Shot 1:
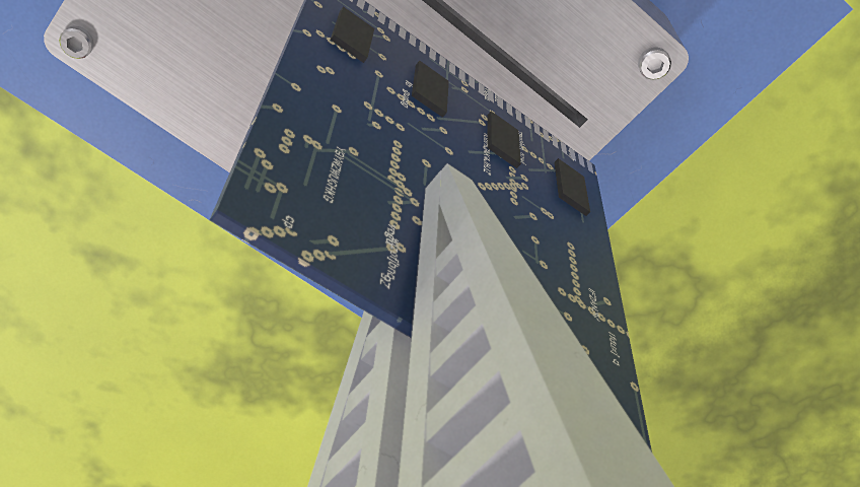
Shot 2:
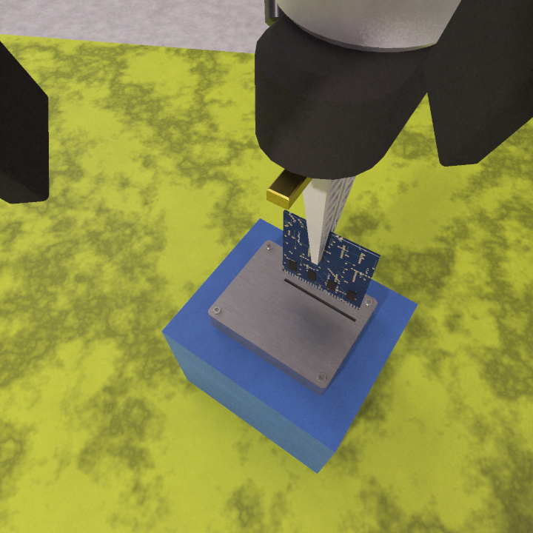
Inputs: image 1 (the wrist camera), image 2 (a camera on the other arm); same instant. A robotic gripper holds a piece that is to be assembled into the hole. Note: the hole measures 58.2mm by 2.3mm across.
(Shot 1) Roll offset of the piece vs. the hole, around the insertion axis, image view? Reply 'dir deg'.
ccw 3
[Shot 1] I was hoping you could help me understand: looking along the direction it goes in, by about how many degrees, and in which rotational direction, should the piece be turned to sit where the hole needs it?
3° clockwise
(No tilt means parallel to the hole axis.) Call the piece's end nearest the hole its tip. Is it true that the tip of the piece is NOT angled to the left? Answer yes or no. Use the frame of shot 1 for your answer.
yes
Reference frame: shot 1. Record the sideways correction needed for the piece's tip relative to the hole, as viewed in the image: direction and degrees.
Left, 2°
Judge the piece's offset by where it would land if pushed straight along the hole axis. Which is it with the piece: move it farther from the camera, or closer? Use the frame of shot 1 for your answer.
Move it closer to the camera, 1.2 mm.
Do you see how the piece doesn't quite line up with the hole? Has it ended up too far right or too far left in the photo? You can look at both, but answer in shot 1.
It's ended up too far left.
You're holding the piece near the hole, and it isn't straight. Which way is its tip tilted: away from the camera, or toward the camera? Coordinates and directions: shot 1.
toward
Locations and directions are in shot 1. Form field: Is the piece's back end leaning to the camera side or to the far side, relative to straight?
The back end leans 2° to the far side.
